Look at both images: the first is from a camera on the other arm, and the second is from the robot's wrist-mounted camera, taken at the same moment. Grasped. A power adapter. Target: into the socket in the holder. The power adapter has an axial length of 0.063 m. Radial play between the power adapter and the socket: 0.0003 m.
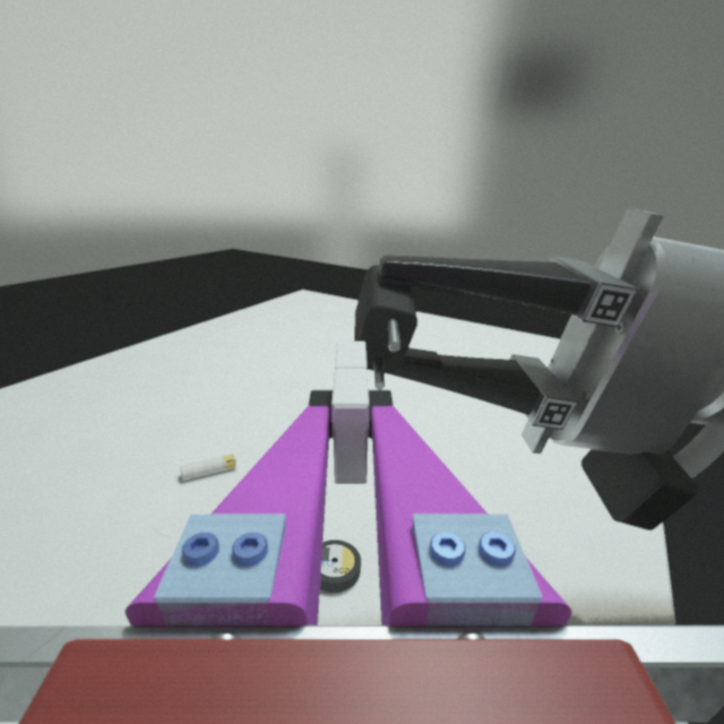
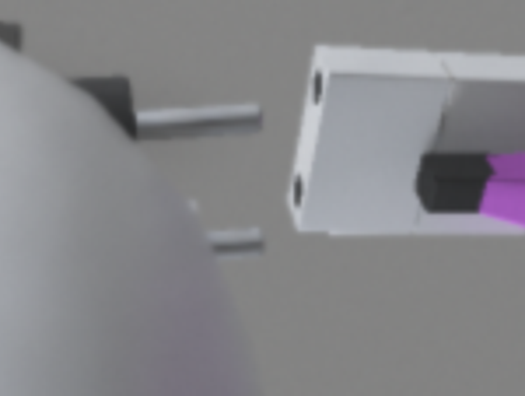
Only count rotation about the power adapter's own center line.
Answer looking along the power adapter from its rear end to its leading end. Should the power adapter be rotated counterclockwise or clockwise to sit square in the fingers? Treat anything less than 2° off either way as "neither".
Clockwise
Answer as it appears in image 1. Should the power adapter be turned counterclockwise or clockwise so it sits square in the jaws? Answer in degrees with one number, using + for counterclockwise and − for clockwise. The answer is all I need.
5
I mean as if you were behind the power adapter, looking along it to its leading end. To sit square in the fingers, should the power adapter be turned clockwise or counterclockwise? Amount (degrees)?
5° clockwise
